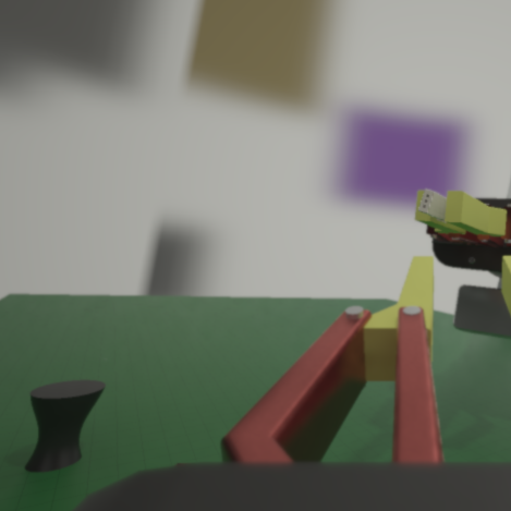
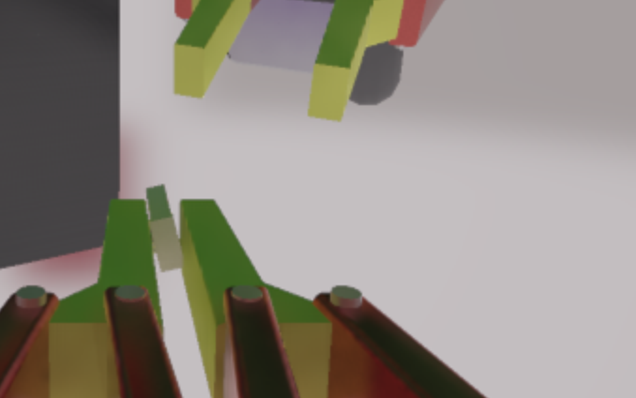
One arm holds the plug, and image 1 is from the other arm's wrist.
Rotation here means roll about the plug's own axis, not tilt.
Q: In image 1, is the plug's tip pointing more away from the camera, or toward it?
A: Toward
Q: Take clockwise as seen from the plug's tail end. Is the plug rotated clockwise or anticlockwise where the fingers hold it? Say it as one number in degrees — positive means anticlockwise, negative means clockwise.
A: 14
